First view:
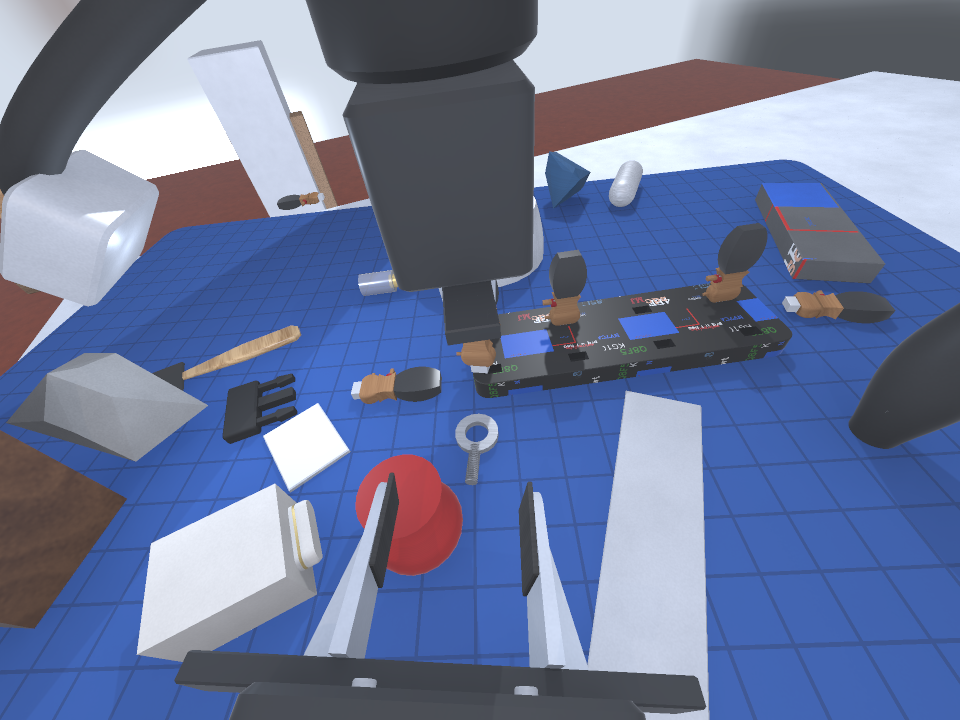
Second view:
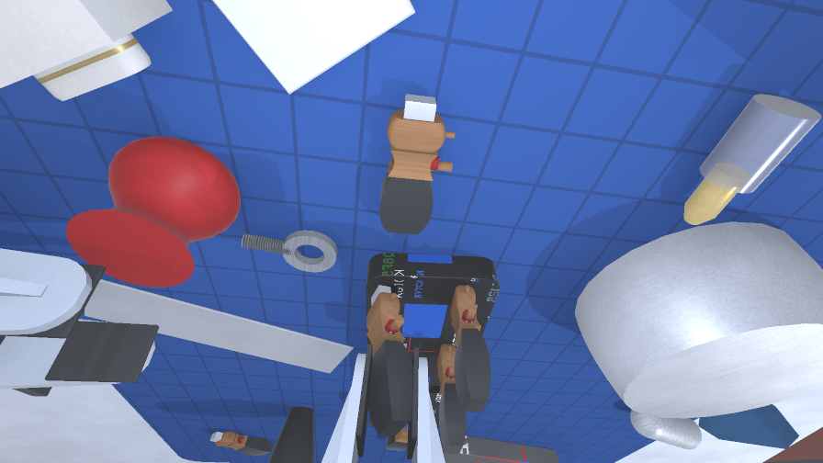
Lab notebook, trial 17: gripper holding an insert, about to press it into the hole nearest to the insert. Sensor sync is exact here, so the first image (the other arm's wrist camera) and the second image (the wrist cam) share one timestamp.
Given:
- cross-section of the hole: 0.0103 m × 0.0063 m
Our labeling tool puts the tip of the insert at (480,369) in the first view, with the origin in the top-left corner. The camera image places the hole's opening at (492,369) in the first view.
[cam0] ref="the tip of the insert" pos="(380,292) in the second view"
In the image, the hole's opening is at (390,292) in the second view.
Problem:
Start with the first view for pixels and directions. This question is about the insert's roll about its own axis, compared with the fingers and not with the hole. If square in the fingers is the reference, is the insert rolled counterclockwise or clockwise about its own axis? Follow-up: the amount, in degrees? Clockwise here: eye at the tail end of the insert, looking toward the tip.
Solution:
20 deg clockwise
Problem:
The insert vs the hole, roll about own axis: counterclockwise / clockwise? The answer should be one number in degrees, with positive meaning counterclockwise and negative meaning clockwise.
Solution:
-20
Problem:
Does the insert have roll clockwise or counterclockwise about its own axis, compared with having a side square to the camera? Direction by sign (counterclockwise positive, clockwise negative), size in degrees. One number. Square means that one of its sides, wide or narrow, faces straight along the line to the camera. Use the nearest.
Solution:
-21
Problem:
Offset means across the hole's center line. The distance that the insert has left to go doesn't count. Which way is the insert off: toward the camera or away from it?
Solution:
Toward the camera, 4 mm.
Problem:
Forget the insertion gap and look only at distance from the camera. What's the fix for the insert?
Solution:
Move it away from the camera.
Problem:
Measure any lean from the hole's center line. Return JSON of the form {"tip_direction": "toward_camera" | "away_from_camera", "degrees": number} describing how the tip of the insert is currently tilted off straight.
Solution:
{"tip_direction": "toward_camera", "degrees": 7}
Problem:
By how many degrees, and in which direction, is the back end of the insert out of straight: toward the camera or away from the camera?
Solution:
7°, away from the camera
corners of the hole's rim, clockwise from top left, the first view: (483,366), (501,363), (502,371), (484,374)
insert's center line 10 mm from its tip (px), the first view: (478,355)
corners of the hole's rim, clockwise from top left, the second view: (383,284), (398,285), (396,299), (382,299)
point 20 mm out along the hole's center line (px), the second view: (388,333)
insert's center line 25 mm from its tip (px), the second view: (386,348)
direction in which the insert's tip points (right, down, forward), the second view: [-0.14, -0.68, 0.72]
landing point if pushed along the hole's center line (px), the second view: (381,282)
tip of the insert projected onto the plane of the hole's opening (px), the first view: (481,375)
